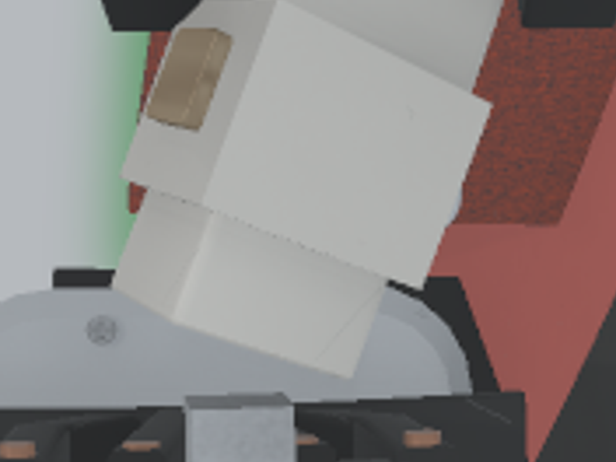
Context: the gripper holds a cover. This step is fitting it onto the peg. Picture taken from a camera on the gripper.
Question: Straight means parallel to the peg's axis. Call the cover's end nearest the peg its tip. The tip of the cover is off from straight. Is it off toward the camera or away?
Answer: toward
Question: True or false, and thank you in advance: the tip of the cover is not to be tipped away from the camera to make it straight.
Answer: False
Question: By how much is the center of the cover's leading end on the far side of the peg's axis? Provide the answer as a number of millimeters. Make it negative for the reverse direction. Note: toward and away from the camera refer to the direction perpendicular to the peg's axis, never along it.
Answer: -1.2
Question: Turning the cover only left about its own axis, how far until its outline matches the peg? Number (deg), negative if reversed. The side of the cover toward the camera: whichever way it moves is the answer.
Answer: 20
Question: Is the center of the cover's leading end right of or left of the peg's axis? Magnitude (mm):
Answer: 0.8 mm left
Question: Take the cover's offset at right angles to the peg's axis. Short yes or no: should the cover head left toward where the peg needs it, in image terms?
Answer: No
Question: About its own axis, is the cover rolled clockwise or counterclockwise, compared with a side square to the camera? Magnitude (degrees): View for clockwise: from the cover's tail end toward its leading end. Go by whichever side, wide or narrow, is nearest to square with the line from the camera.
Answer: 29 deg counterclockwise
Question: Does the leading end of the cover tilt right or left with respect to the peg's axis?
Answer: left
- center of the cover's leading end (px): [227, 334]
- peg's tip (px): [238, 401]
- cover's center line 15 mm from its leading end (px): [289, 172]
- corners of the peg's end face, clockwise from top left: [184, 395], [284, 392], [294, 406], [189, 410]
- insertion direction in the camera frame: [0.01, 1.00, -0.08]
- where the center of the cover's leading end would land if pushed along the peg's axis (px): [228, 404]
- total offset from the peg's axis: 1.5 mm
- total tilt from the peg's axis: 22 deg
